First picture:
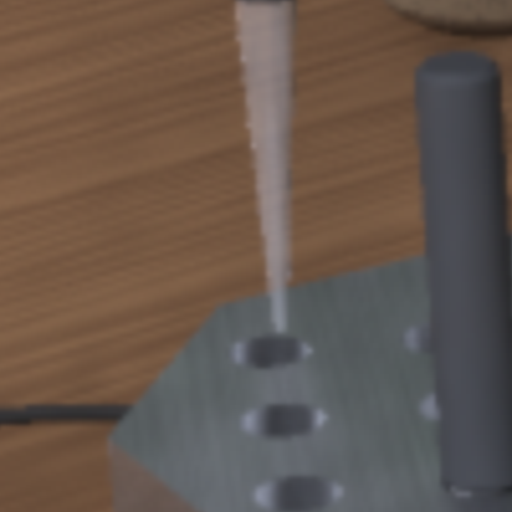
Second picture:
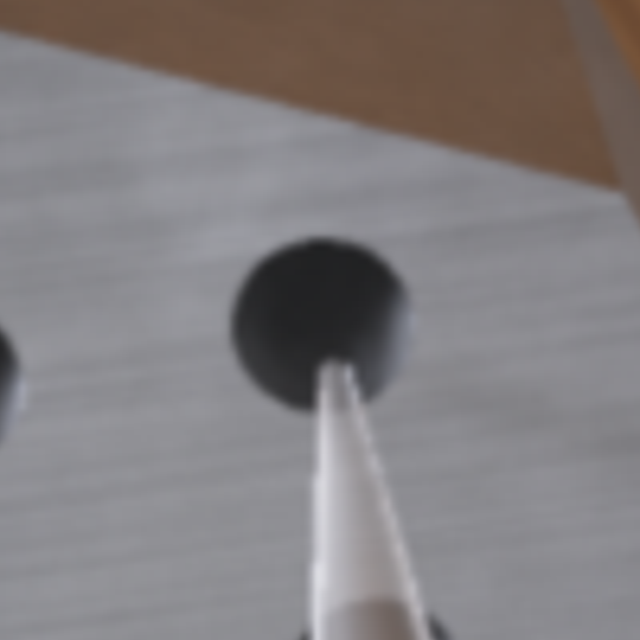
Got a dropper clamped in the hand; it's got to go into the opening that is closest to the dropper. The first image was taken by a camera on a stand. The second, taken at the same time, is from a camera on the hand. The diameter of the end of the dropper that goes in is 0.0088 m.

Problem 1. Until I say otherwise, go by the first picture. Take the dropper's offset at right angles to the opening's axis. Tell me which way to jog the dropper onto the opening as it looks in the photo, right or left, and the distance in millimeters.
Left, 1.9 millimeters

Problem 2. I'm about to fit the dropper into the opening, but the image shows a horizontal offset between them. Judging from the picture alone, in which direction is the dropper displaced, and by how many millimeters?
Right, 1.9 mm.

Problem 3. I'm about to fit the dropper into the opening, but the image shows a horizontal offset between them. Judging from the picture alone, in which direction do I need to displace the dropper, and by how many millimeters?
Left, 1.9 mm.

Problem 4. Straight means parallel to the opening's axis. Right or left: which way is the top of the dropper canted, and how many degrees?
Right, 2 degrees
